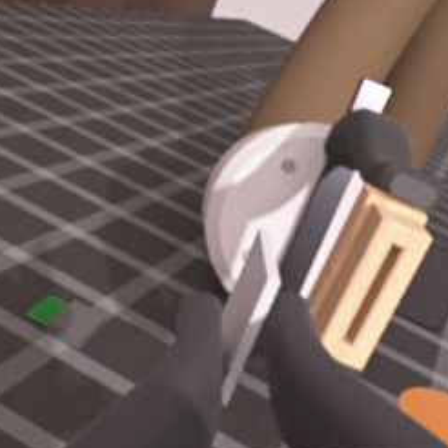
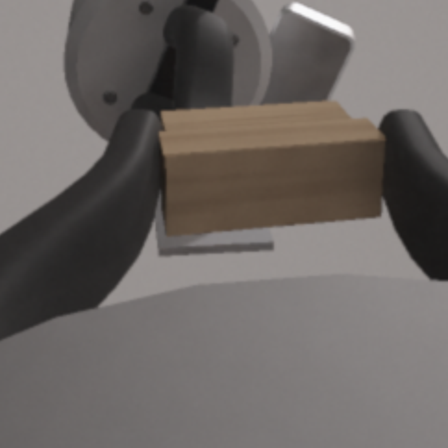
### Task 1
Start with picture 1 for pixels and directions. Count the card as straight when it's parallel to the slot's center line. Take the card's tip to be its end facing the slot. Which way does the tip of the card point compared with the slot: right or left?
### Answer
Left
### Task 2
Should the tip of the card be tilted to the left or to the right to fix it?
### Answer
The tip should be tilted to the right.
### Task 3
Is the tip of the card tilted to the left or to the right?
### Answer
The tip is tilted to the left.
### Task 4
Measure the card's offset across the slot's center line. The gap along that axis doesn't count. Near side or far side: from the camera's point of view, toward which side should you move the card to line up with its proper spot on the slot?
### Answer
Far side
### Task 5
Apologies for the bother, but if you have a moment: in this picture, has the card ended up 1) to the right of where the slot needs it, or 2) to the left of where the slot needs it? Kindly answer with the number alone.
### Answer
2
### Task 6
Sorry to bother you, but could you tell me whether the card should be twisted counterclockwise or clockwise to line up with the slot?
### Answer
Clockwise
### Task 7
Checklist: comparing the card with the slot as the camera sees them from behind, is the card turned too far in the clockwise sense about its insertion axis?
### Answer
No
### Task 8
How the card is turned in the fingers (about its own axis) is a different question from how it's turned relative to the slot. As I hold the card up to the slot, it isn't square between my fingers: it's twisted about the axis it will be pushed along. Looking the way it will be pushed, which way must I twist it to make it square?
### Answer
Counterclockwise
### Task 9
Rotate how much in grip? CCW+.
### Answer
+21°
